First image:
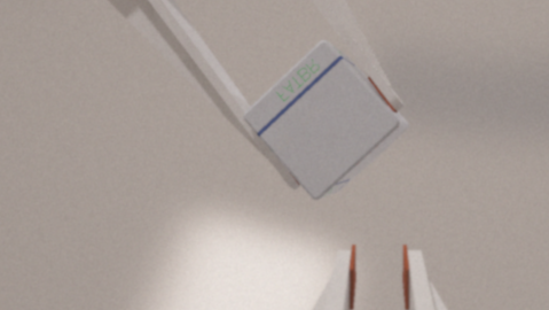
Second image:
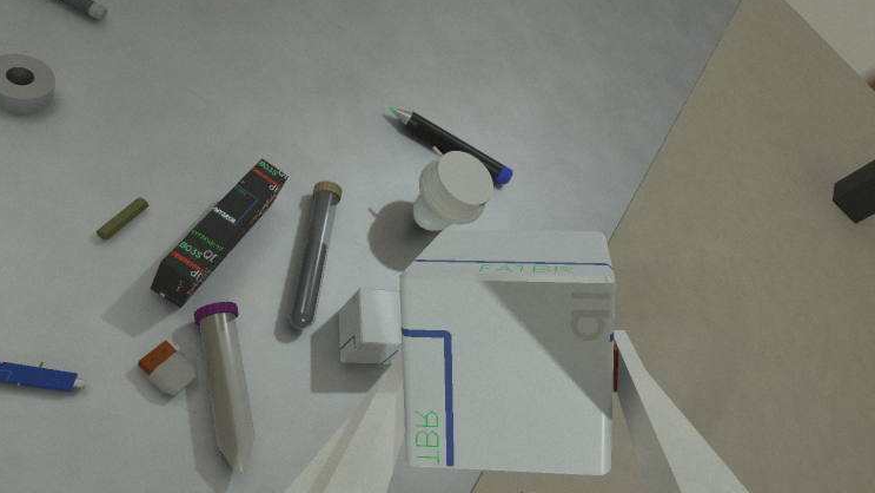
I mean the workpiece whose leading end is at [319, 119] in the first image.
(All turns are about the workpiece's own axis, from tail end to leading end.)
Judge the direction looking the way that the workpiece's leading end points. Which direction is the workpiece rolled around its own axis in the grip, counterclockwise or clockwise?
clockwise
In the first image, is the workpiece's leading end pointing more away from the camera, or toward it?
toward
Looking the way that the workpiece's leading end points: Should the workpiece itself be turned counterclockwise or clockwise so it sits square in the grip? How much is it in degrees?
counterclockwise, 5 deg
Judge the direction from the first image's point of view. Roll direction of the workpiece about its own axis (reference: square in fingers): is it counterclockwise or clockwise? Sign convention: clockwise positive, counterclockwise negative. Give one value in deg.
-5
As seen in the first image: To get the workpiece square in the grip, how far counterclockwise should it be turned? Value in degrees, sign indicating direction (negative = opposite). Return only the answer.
-5
